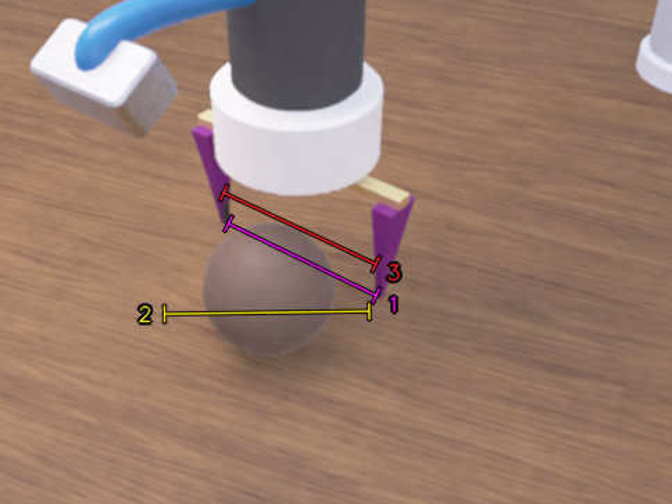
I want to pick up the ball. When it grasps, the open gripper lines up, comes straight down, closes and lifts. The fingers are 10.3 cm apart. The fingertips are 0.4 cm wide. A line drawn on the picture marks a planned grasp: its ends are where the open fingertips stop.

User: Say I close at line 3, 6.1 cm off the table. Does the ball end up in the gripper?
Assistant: No
